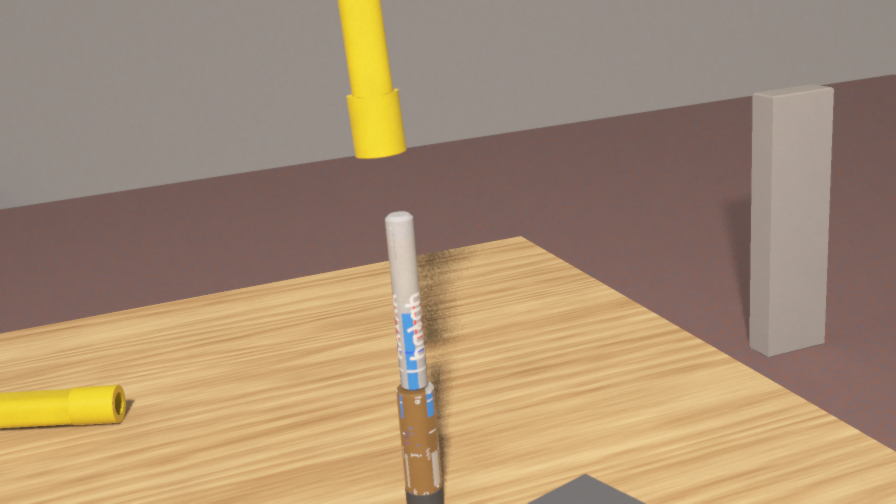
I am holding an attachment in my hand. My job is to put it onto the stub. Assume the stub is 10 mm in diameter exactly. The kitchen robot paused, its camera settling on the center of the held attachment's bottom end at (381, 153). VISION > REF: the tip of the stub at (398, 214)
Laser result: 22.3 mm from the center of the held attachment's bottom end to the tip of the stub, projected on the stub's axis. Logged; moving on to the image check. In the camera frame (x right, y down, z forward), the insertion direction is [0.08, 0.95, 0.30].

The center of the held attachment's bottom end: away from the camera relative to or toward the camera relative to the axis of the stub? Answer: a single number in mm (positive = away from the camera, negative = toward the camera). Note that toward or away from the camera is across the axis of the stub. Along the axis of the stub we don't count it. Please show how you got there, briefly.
Lower end at (381, 153), stub at (398, 214)
Gap along the axis ≈ 22.3 mm
Pushed straight on, it lands at (387, 215)
Its miss has a component of 0.4 px toward the camera
Scale that way ≈ 0.75 px/mm
Offset = 0.4 / 0.75 = 0.5 mm
Answer: -0.5
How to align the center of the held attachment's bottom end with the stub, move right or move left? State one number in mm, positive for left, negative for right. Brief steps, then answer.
Lower end at (381, 153), stub at (398, 214)
Gap along the axis ≈ 22.3 mm
Pushed straight on, it lands at (387, 215)
Its miss has a component of 11.5 px left
Scale that way ≈ 2.85 px/mm
Offset = 11.5 / 2.85 = 4.0 mm
Answer: -4.0
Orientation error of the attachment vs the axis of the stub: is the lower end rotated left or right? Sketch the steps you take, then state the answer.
Lower end at (381, 153)
50 mm back along its center line: (359, 5)
If it were straight, that would be at (366, 5)
The difference has a component of 7.3 px left
At about 3.03 px/mm, that's 7.3 / 3.03 = 2.4 mm
Its rear end leans asin(2.4 / 50) = 3° that way, so its lower end points right
Answer: right
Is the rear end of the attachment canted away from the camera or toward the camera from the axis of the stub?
away
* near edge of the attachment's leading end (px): (381, 157)
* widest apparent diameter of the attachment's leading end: 52 px
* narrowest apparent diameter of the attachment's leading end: 8 px
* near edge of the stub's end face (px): (398, 217)
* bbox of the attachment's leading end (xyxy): [355, 148, 406, 159]
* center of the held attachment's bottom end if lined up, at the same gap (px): (392, 152)
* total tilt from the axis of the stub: 4°
